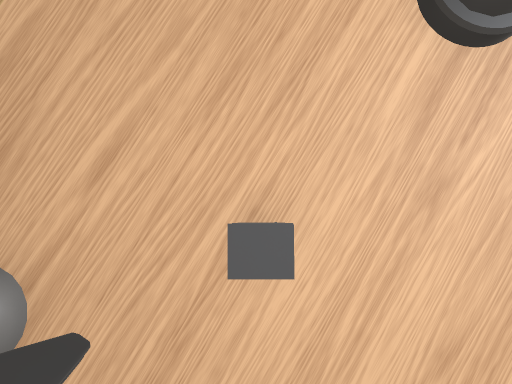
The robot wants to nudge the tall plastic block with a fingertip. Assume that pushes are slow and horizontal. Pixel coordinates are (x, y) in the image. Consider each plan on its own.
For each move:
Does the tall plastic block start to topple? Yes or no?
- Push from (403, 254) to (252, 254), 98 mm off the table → Yes
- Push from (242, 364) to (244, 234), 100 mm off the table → Yes
